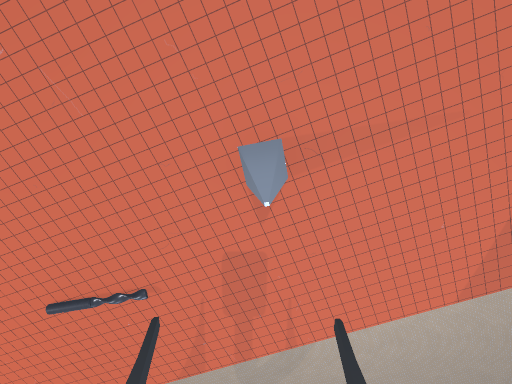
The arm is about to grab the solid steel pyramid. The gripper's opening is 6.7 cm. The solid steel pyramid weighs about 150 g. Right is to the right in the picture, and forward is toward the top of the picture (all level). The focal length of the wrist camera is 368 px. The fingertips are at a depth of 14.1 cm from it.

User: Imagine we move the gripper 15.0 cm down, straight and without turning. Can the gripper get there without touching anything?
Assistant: No

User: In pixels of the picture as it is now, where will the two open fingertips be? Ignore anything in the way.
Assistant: (203, 160) and (293, 162)

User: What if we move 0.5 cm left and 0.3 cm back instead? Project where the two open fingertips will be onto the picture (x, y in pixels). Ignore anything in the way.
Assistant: (146, 327) and (319, 328)
